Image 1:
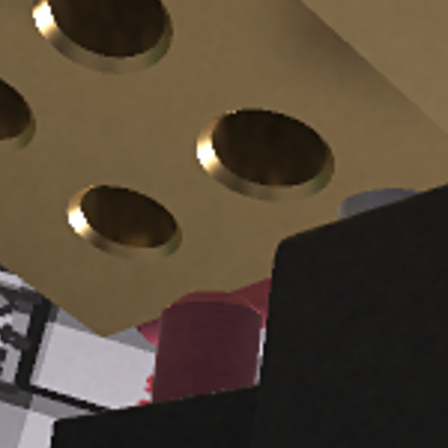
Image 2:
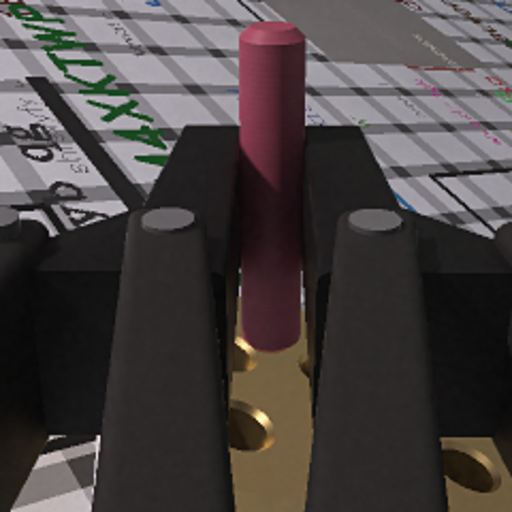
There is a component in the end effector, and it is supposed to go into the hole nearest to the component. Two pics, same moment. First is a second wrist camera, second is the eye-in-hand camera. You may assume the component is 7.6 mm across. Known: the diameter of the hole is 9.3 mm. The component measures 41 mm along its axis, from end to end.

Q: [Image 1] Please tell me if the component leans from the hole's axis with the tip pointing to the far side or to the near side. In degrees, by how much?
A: 12° to the near side

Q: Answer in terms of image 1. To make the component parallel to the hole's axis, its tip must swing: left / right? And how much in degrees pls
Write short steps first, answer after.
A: Tip at x=213, y=301
10 mm back along its center line: x=197, y=427
If it were straight, that would be at x=169, y=410
The difference has a component of 33.0 px right
At about 13.4 px/mm, that's 33.0 / 13.4 = 2.5 mm
Its rear end leans asin(2.5 / 10) = 14° that way, so its tip points left
Final answer: 14° right

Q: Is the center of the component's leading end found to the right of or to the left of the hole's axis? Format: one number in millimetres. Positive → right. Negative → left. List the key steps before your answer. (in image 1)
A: Tip at x=213, y=301, hole at x=264, y=157
Gap along the axis ≈ 14.2 mm
Pushed straight in, it lands at x=272, y=155
Its miss has a component of 7.0 px right
Scale that way ≈ 12.72 px/mm
Offset = 7.0 / 12.72 = 0.6 mm
Final answer: 0.6

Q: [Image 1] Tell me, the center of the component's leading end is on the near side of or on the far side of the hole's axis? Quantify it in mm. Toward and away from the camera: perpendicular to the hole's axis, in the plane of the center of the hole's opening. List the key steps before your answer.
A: Image 1: tip at x=213, y=301, hole at x=264, y=157
Image 2: tip at x=270, y=342, hole at x=237, y=424
Let g be the gap along the axis, d the offset away from image 1's camera, and s the offset to the right in image 1
s ≈ 0.6 mm
In image 1 it looks 10.9 mm out along the axis: 0.8 g + 0.6 d = 10.9
In image 2 it looks 0.1 mm across the axis (right is positive): -0.79 d - 0.61 s = 0.1
Solving: g = 14.1 mm, d = -0.6 mm
Final answer: 0.6 mm to the near side
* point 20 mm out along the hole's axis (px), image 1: x=179, y=365
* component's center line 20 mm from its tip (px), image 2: x=271, y=201
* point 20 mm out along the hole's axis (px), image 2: x=285, y=302
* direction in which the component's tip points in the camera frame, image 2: [0.00, 0.91, 0.42]
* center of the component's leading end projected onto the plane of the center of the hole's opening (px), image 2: x=237, y=427
